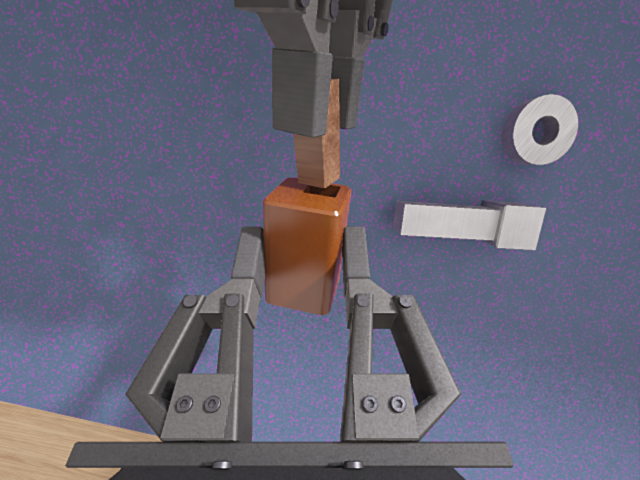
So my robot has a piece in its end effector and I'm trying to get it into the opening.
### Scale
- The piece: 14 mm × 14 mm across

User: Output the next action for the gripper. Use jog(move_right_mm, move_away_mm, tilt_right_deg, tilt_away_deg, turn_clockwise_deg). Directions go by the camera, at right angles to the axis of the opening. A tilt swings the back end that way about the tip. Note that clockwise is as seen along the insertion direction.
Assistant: jog(1.7, -2.9, 7, 3, -19)
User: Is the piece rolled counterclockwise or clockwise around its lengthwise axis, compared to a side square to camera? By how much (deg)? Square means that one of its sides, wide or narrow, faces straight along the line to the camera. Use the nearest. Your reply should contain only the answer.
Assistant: clockwise, 33°
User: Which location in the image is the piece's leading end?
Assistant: (319, 179)
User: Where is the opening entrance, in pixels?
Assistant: (322, 189)
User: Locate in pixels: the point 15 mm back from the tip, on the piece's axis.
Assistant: (317, 145)
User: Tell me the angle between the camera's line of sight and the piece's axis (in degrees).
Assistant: 68°
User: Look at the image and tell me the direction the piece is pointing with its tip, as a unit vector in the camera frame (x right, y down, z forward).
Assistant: [0.04, 0.83, 0.55]
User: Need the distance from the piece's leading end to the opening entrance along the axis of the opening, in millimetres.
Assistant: 3 mm
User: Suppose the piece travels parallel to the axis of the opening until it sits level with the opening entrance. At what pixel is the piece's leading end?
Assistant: (318, 186)
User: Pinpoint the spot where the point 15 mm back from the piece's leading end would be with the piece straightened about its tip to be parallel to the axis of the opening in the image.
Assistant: (322, 145)
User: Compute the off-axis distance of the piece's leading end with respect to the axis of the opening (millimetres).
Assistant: 3 mm
